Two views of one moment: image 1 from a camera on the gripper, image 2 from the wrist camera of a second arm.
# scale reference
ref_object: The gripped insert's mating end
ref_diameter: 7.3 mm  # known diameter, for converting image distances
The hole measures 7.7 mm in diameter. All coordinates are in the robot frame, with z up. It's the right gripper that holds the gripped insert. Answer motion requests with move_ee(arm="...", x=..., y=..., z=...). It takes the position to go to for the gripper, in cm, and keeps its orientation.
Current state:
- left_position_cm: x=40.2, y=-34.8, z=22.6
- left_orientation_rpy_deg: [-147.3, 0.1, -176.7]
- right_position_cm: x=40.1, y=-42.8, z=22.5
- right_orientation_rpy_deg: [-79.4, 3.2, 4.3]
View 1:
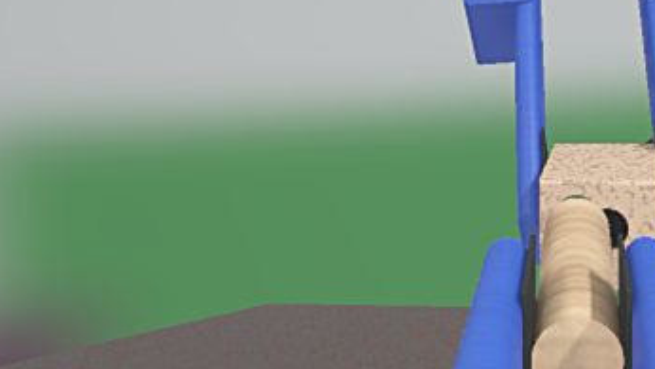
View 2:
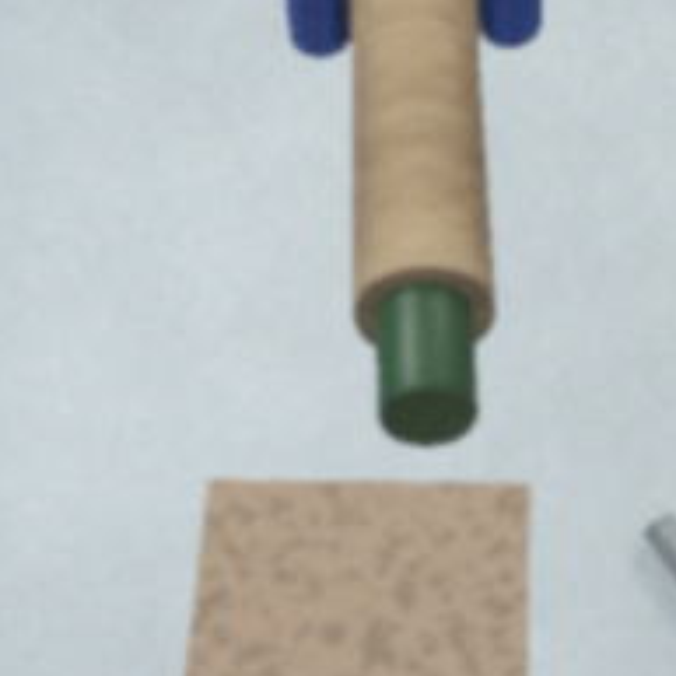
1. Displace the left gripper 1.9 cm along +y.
move_ee(arm="left", x=40.2, y=-32.9, z=22.6)
